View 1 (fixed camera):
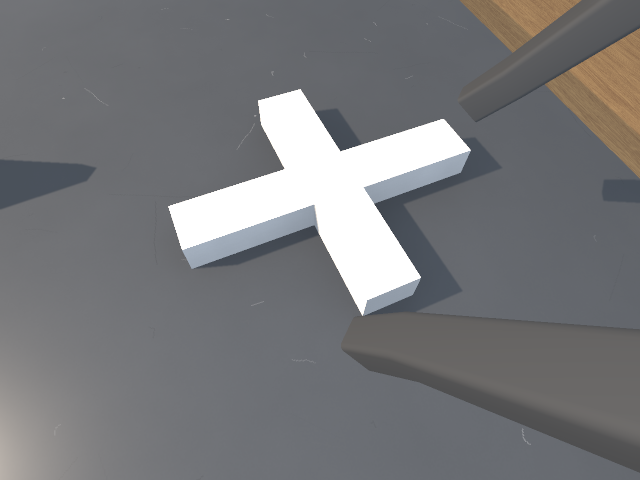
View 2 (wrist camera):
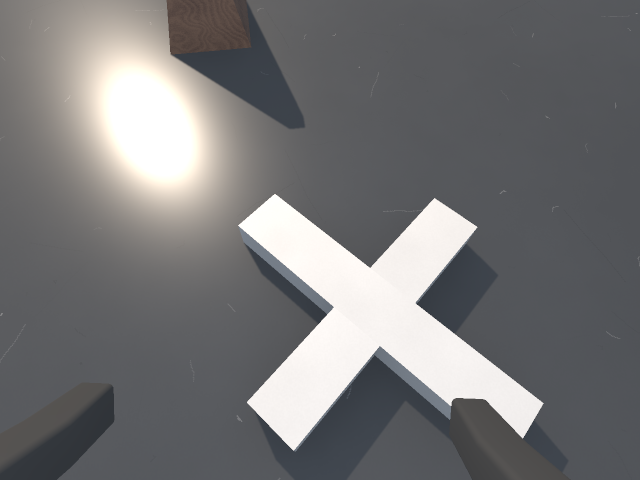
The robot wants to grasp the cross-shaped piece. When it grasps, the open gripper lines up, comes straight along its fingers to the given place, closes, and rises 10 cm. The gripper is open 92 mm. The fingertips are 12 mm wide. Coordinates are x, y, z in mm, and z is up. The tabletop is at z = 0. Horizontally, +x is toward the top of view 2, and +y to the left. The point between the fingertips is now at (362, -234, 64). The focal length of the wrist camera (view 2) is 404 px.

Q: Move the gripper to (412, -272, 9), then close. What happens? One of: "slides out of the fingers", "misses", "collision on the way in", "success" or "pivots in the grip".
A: success

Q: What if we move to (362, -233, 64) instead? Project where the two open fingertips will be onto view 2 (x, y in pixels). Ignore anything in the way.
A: (109, 404) and (446, 418)

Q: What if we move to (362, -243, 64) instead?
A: (145, 404) and (481, 418)
